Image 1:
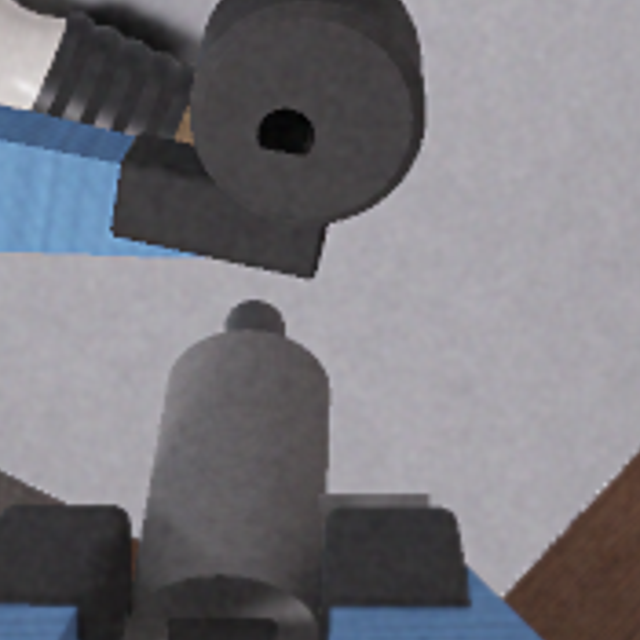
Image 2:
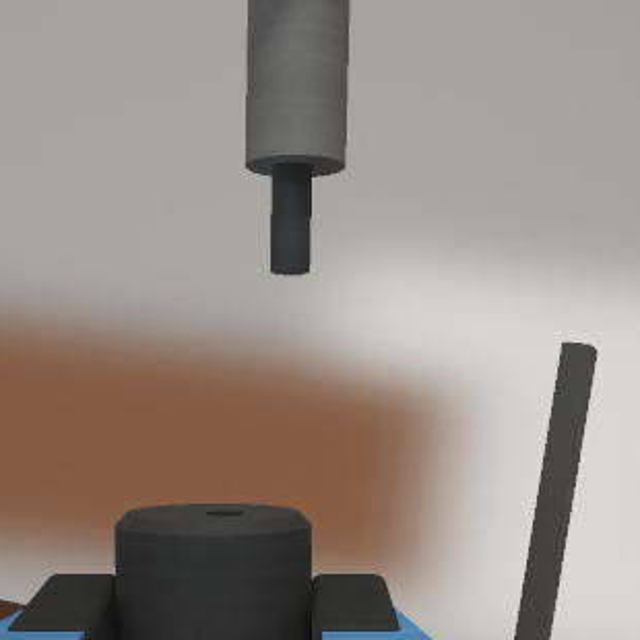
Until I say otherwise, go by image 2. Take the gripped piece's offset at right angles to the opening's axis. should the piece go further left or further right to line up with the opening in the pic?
further left
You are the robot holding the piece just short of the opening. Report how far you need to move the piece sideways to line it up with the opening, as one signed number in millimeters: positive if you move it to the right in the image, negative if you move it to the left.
-8 mm
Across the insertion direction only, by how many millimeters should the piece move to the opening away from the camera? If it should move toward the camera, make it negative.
+1 mm
